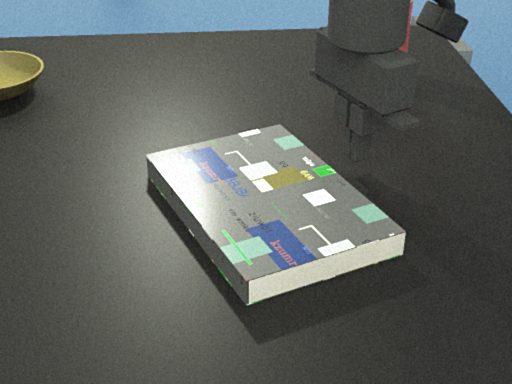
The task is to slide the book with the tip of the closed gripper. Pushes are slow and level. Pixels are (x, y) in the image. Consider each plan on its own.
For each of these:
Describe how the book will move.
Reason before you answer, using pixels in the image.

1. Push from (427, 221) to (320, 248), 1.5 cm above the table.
Center of mass: (265, 201)
Looking along the push, its line passes 8.3 cm left of the center of mass.
Pushing on the left turns it clockwise.
Answer: It slides, and turns clockwise by about 25° (seen from above).

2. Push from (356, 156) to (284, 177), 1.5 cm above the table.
Center of mass: (265, 201)
Looking along the push, its line passes 2.0 cm right of the center of mass.
Pushing on the right turns it counterclockwise.
Answer: It slides, and turns counterclockwise by about 10° (seen from above).

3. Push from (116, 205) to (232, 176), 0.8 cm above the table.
Center of mass: (265, 201)
Looking along the push, its line passes 5.4 cm left of the center of mass.
Pushing on the left turns it clockwise.
Answer: It slides, and turns clockwise by about 25° (seen from above).
